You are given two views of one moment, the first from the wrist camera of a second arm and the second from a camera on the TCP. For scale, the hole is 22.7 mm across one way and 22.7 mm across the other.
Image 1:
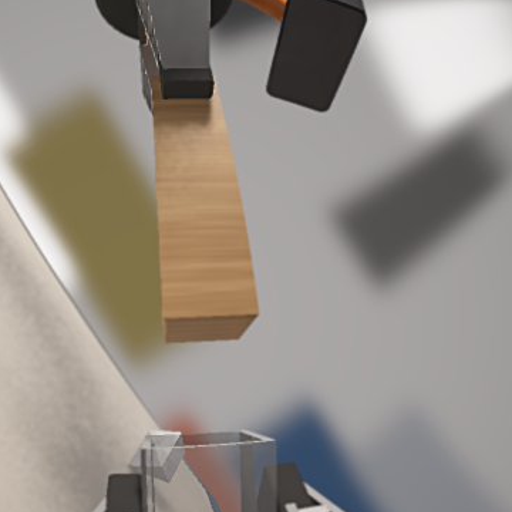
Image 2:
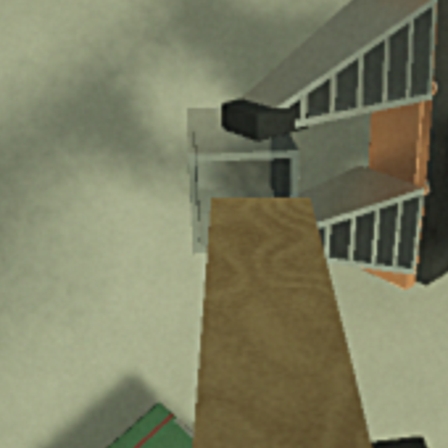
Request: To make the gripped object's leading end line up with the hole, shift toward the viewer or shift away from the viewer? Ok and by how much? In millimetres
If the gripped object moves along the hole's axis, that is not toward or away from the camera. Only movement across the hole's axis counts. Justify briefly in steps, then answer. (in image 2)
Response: Image 2: leading end at (259, 240), hole at (244, 203)
Image 1: leading end at (206, 332), hole at (201, 438)
Let g be the gap along the axis, d the offset away from image 2's camera, and s the offset to the right in image 2
s ≈ 1.3 mm
In image 2 it looks 8.3 mm out along the axis: 0.41 g + 0.91 d - 0.01 s = 8.3
In image 1 it looks 24.2 mm out along the axis: 0.99 g - 0.04 d - 0.11 s = 24.2
Solving: g = 24.5 mm, d = -1.9 mm
So: away, 1.9 mm
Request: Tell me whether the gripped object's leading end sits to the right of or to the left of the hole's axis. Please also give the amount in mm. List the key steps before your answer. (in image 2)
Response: Leading end at (259, 240), hole at (244, 203)
Gap along the axis ≈ 24.5 mm
Pushed straight in, it lands at (248, 195)
Its miss has a component of 5.5 px to the right
Scale that way ≈ 4.08 px/mm
Offset = 5.5 / 4.08 = 1.3 mm
So: right, 1.3 mm
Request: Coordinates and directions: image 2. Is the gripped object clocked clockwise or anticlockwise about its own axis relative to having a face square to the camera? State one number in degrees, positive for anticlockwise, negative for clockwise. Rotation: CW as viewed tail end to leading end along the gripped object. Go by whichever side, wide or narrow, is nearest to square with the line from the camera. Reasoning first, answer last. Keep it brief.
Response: Across its leading end, its midline runs from (214, 240) to (304, 239)
Square to the camera, that would run from (215, 243) to (304, 236)
So it's rolled about 5° clockwise
So: -5
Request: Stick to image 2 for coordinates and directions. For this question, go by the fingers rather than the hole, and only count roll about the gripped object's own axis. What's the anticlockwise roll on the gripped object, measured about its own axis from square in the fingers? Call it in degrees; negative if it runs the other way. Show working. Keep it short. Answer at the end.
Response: Across its leading end, its midline runs from (214, 240) to (304, 239)
Square in the fingers, that would run from (214, 240) to (304, 239)
So it's rolled about 0°
So: 0
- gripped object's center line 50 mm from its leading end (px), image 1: (190, 164)
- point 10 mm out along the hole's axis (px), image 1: (200, 395)
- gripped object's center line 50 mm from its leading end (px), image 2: (271, 394)
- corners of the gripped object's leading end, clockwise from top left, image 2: (214, 199), (306, 198), (302, 278), (215, 278)
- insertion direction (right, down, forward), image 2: [-0.05, -0.34, 0.94]
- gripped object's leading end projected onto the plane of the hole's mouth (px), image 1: (211, 438)
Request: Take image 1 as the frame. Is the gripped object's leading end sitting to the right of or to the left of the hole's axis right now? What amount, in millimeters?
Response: right, 2.3 mm
